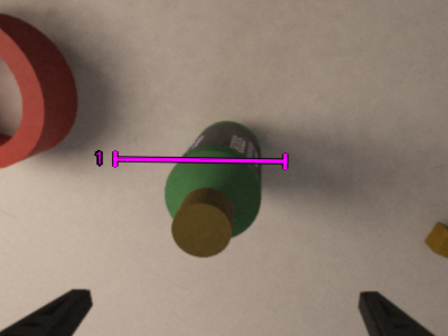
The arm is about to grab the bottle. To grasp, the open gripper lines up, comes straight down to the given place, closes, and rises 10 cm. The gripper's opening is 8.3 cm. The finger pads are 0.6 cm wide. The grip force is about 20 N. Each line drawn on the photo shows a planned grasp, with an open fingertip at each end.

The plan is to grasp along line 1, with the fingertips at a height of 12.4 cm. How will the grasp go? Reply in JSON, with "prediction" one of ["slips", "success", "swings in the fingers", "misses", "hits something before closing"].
{"prediction": "misses"}
